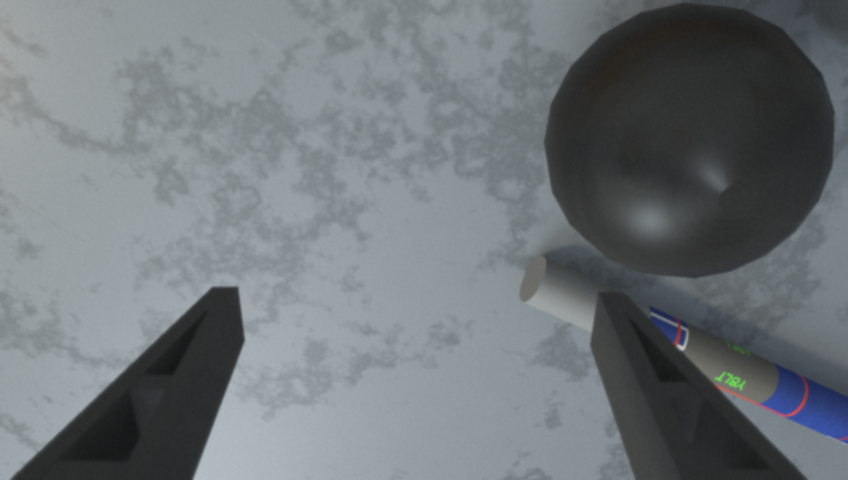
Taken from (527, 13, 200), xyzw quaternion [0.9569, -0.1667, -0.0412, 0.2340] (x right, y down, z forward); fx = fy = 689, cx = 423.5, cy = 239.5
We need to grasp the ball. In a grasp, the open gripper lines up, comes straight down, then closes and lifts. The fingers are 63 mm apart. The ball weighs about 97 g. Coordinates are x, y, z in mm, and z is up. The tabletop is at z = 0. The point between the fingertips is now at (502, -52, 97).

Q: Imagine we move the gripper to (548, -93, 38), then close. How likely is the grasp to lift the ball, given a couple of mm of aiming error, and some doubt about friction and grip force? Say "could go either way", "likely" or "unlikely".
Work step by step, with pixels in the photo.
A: Open fingertips: (514, 262) and (746, 266)
Their height above the table: 38 mm
Way in: clear.
The fingers overlap it by 16 mm from their tips.
They only catch its edge, so the first finger pushes it aside.
Answer: unlikely

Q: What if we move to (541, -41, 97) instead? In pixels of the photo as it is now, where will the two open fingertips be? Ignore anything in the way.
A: (427, 193) and (812, 199)

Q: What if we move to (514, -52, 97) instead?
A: (301, 295) and (658, 301)
